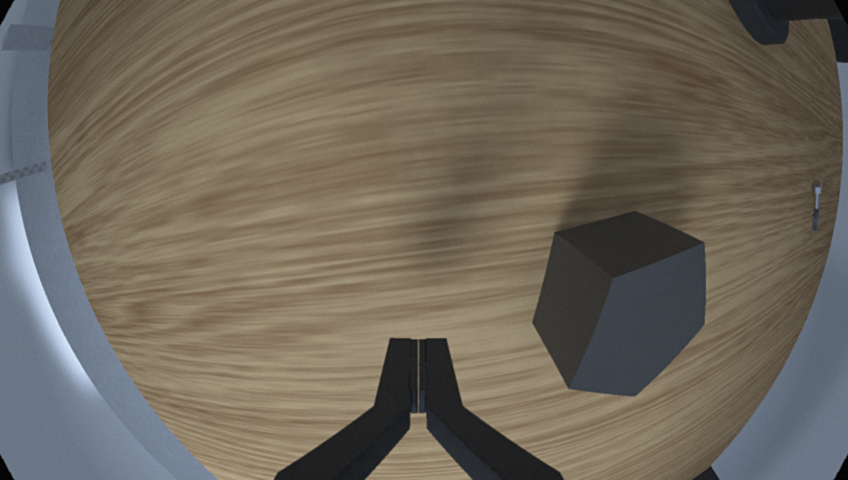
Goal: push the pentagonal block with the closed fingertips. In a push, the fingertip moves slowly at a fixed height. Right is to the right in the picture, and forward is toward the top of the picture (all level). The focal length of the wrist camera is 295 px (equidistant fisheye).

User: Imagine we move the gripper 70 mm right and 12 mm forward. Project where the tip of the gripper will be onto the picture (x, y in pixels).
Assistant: (603, 311)

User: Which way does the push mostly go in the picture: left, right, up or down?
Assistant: right

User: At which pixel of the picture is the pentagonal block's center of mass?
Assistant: (623, 304)

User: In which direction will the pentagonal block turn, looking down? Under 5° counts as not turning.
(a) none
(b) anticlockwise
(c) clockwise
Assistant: a
